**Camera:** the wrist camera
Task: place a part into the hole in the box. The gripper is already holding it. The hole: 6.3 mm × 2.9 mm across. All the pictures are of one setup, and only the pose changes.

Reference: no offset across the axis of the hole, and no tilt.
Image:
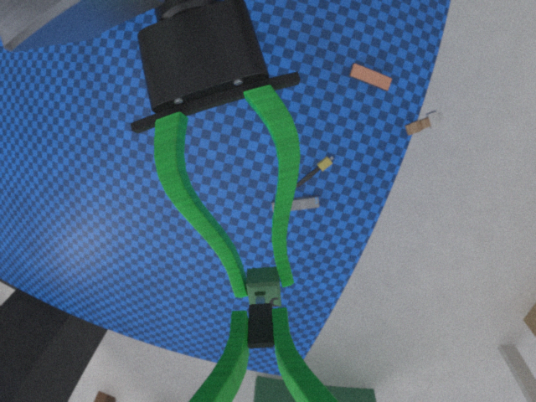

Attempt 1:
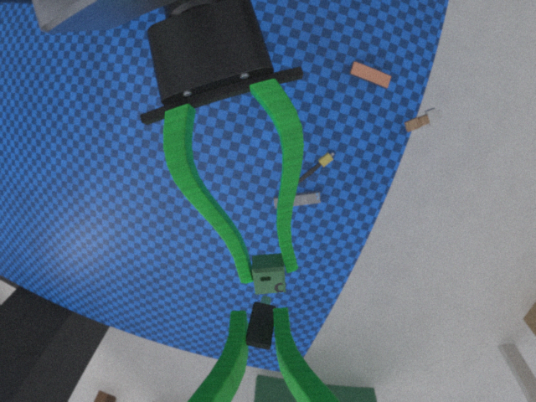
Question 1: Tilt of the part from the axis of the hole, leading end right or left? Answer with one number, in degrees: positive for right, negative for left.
8
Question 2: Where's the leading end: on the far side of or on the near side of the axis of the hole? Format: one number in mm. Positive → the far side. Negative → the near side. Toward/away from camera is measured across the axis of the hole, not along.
3
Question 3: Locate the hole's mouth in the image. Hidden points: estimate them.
(265, 278)

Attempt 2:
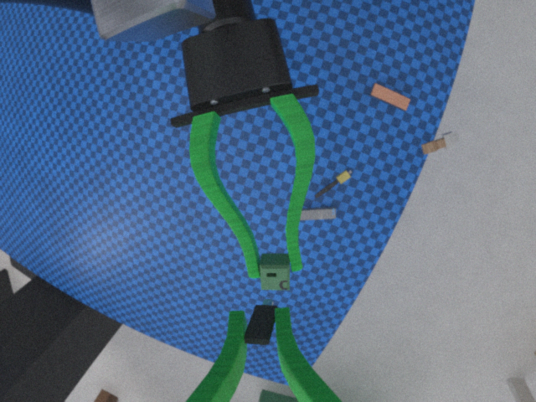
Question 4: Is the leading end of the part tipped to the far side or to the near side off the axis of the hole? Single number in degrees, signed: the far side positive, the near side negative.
4
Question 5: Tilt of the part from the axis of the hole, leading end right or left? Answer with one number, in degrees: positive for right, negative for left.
7
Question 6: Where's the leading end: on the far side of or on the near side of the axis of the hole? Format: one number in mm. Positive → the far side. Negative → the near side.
0
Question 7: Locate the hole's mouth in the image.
(271, 275)

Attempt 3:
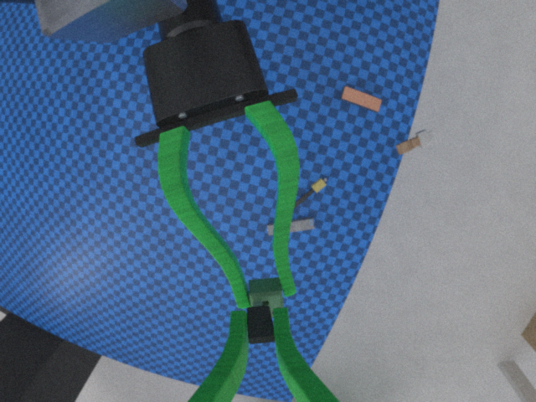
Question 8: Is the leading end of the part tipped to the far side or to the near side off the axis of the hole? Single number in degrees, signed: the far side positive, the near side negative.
6
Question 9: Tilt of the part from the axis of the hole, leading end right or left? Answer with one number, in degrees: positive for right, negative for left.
-2
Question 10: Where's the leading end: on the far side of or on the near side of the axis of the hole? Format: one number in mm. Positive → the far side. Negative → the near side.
-2
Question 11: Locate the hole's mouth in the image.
(263, 303)

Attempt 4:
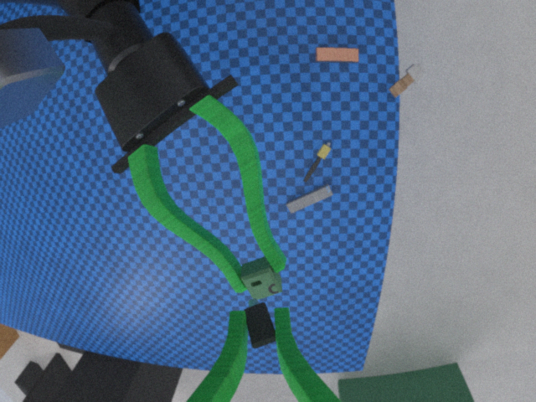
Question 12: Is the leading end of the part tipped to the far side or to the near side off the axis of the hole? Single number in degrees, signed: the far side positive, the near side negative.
4
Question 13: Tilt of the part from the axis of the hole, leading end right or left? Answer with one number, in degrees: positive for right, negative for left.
-12
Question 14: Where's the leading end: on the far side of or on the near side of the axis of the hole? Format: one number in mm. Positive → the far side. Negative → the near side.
3
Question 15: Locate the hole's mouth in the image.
(256, 283)

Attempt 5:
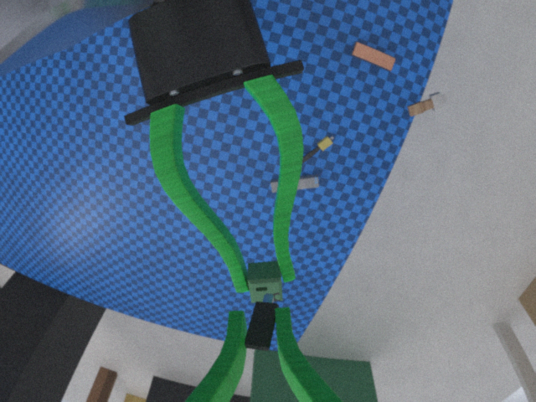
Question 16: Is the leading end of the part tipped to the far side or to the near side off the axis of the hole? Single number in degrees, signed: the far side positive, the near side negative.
-2
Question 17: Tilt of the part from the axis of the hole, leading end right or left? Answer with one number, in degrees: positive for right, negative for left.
13
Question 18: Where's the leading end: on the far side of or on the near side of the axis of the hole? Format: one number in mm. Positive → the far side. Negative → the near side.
-1
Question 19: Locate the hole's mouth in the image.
(261, 289)

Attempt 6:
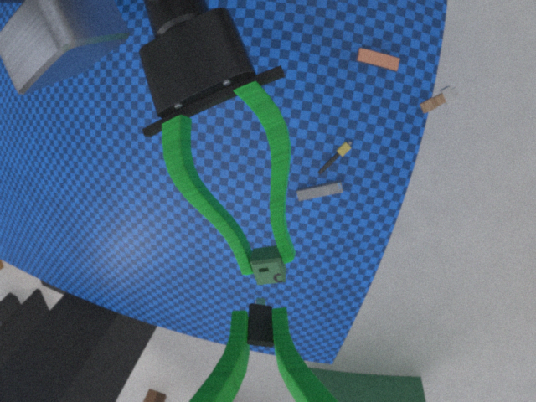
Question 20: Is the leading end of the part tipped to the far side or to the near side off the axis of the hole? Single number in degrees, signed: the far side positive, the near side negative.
7
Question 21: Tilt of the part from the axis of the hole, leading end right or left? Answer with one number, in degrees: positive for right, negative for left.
-5
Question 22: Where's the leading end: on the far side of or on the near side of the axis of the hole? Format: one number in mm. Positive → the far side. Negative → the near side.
2
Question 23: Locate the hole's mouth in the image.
(263, 270)

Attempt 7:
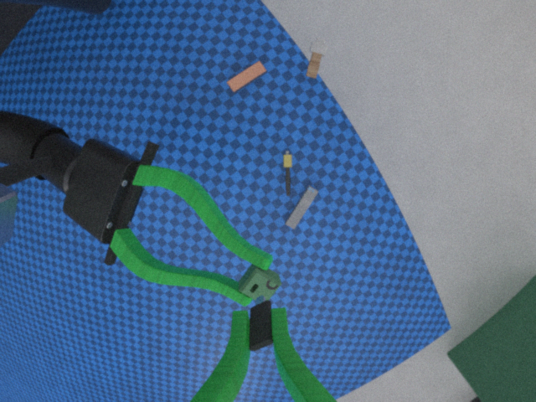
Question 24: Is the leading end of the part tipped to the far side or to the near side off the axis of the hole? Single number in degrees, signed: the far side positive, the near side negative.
-14
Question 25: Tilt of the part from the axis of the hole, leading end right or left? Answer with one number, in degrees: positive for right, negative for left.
5
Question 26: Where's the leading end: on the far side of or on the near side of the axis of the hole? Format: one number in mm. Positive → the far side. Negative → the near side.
-3
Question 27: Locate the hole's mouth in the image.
(254, 288)
